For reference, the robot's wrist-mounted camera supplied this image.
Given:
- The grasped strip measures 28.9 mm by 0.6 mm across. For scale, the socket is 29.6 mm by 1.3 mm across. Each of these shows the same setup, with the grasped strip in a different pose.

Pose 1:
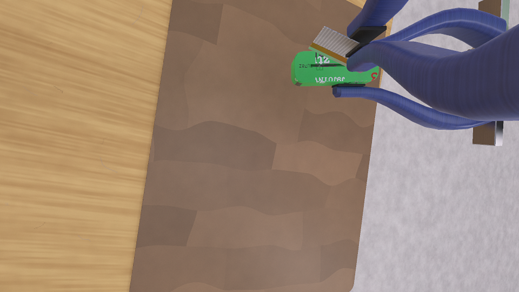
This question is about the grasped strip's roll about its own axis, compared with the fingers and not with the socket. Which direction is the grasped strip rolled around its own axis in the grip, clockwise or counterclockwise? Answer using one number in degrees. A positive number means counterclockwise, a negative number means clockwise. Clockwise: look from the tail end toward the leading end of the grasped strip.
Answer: -25

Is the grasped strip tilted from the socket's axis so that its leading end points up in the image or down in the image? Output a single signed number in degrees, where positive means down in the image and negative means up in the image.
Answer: 1

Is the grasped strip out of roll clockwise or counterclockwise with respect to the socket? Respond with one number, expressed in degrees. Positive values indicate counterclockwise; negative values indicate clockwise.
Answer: -25

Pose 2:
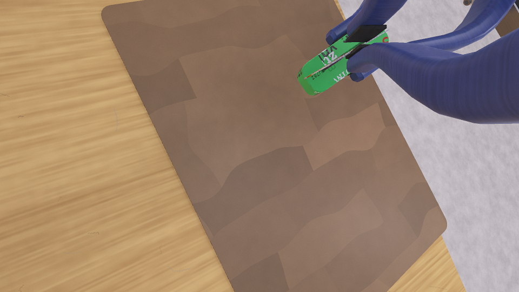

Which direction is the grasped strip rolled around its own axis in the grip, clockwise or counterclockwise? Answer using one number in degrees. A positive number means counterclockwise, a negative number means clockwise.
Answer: 30

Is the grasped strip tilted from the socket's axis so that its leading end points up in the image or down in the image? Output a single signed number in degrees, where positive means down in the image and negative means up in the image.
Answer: 1

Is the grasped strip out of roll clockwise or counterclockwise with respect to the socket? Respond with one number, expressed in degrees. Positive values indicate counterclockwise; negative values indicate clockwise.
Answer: -4
